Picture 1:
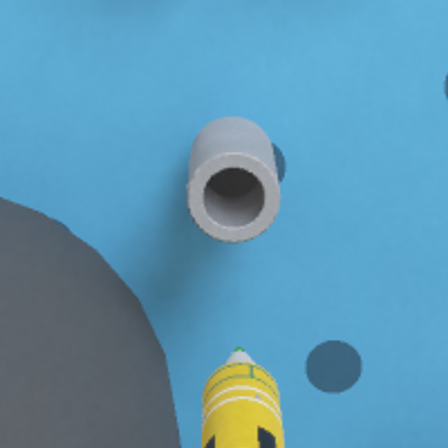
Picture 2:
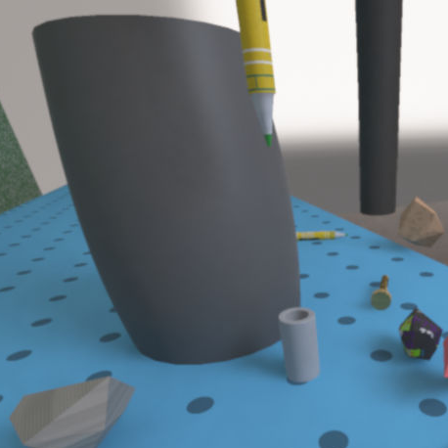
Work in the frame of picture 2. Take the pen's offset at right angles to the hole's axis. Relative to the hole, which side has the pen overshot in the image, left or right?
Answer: Left

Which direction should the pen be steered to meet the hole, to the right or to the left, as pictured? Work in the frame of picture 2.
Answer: It should be steered to the right.

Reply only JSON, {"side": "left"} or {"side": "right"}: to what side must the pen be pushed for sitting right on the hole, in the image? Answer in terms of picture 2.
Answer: {"side": "right"}
